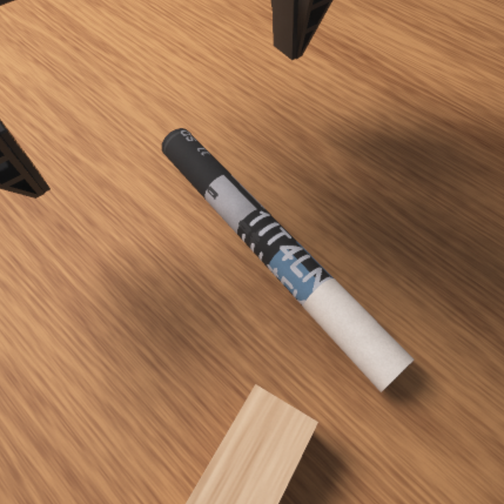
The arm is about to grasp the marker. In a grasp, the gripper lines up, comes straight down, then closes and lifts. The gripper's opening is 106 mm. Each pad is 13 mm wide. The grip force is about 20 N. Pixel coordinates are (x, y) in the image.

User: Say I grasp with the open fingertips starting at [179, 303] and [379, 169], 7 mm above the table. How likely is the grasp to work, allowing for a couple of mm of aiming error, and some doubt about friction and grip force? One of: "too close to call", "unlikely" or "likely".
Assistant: likely
